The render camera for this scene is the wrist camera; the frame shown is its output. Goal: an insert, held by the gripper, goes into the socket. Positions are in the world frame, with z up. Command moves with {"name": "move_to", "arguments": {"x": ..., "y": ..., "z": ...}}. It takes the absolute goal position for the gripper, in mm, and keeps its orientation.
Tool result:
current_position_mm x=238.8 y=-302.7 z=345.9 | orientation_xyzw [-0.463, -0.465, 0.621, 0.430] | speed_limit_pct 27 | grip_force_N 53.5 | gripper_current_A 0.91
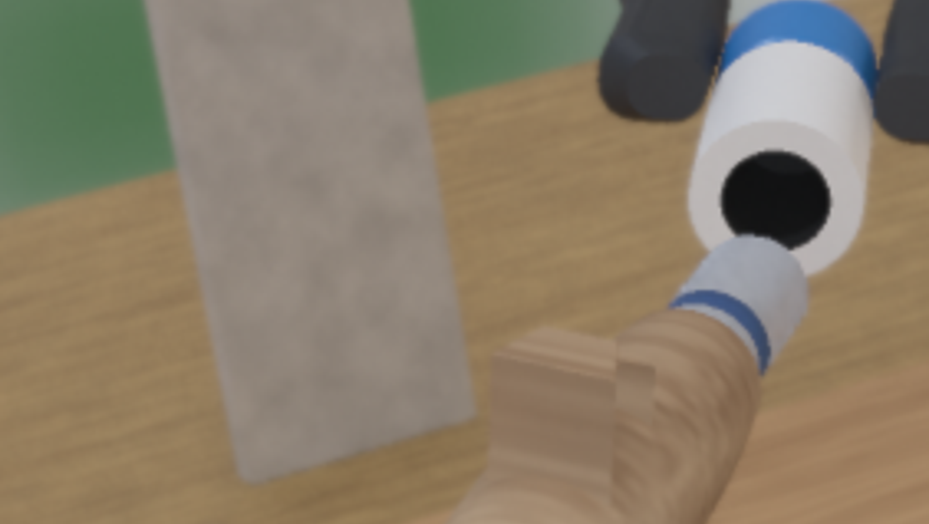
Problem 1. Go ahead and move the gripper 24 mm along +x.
{"name": "move_to", "arguments": {"x": 262.8, "y": -302.7, "z": 345.9}}
